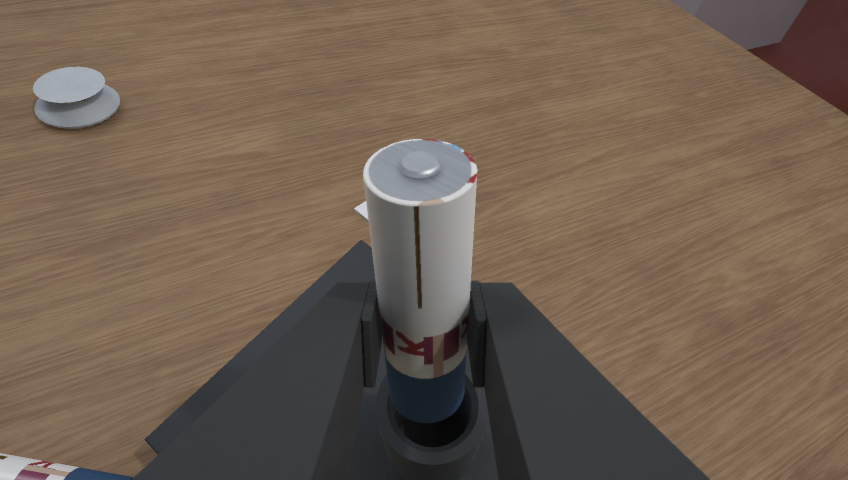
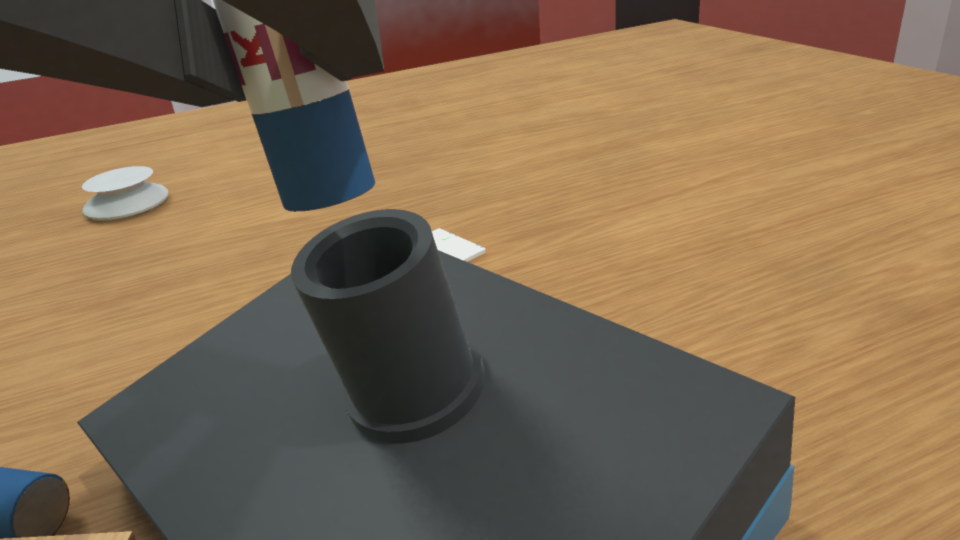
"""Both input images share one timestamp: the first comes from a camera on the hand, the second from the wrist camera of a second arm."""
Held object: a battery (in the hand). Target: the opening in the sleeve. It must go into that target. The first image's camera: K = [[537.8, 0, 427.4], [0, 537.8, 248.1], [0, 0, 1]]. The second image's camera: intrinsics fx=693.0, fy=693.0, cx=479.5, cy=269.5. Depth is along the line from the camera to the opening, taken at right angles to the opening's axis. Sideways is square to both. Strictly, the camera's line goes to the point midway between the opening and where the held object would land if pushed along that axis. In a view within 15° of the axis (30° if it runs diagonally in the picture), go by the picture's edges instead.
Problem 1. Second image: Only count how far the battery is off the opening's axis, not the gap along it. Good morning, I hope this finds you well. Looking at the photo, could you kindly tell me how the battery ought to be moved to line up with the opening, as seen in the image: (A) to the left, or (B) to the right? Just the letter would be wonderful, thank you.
B
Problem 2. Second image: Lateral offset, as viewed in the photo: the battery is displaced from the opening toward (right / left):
Left
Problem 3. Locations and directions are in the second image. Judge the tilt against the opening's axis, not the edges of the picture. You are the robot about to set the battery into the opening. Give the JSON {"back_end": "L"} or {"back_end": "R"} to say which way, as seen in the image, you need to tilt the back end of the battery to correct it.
{"back_end": "L"}
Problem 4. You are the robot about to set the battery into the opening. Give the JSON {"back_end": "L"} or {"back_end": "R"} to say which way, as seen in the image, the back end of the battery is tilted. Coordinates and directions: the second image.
{"back_end": "R"}
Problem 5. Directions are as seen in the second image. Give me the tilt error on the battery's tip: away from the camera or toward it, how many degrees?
Toward the camera, 13°
